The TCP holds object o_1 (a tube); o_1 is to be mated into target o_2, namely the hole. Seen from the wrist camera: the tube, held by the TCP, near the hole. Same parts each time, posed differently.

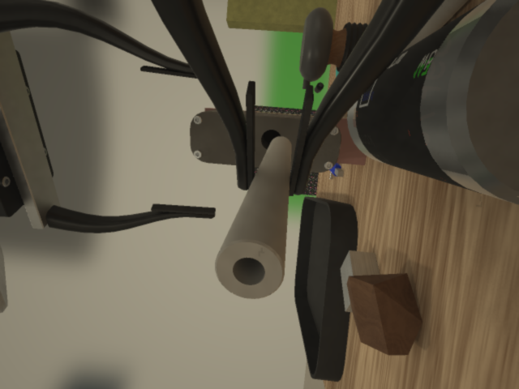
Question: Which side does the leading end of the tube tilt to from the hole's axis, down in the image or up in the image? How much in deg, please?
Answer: up, 1°
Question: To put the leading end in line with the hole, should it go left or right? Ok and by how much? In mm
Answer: left, 5.6 mm
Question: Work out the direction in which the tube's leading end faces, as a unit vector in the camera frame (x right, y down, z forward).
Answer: [0.13, -0.35, 0.93]

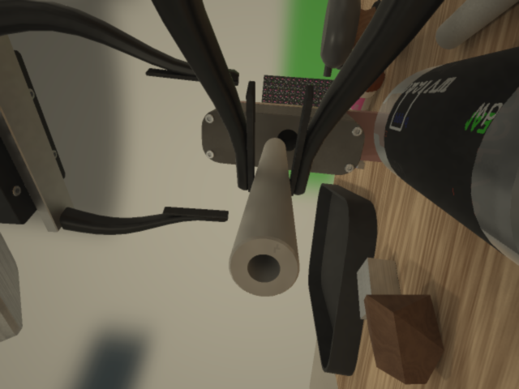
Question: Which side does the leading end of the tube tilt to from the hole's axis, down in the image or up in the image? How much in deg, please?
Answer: down, 5°
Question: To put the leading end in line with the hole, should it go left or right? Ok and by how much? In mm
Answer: right, 6.6 mm
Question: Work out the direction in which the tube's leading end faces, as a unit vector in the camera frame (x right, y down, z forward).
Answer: [0.08, -0.34, 0.94]

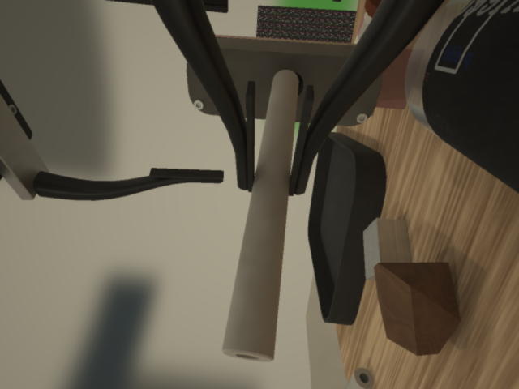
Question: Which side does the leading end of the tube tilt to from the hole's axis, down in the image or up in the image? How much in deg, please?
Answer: up, 17°
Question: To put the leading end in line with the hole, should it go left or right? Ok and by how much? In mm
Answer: right, 2.3 mm
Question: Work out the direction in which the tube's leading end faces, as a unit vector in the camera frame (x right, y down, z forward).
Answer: [0.14, -0.80, 0.59]

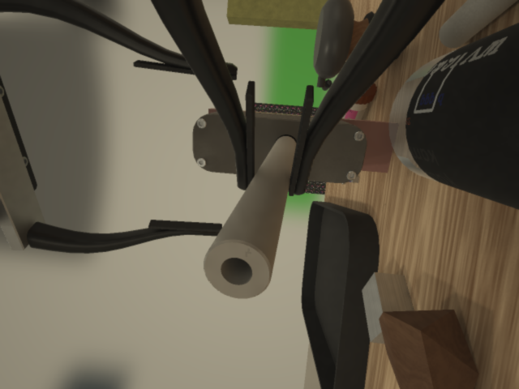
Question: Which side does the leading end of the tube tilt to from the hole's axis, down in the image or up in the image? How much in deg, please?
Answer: up, 1°
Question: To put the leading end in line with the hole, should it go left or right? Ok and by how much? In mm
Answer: right, 0.3 mm
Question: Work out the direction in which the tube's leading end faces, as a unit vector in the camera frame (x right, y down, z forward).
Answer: [0.17, -0.35, 0.92]

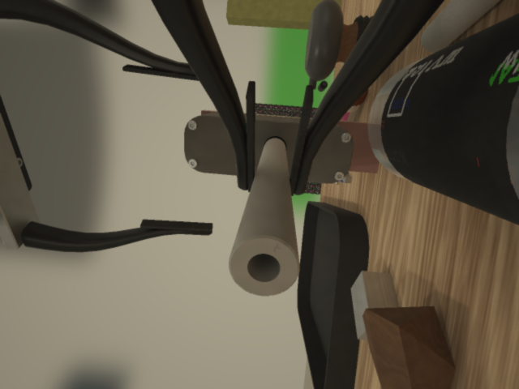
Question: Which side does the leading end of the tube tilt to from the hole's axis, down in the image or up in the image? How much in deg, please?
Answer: 0°
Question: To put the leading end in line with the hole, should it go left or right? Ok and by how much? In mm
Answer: right, 0.2 mm
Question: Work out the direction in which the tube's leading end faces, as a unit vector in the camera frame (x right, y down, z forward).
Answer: [0.08, -0.34, 0.94]

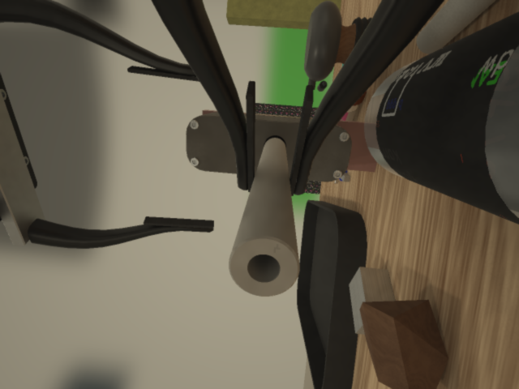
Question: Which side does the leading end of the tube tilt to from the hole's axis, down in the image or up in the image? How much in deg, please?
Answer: 0°
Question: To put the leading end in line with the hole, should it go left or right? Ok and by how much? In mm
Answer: 0.0 mm
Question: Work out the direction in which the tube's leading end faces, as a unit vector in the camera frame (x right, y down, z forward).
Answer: [0.08, -0.34, 0.94]
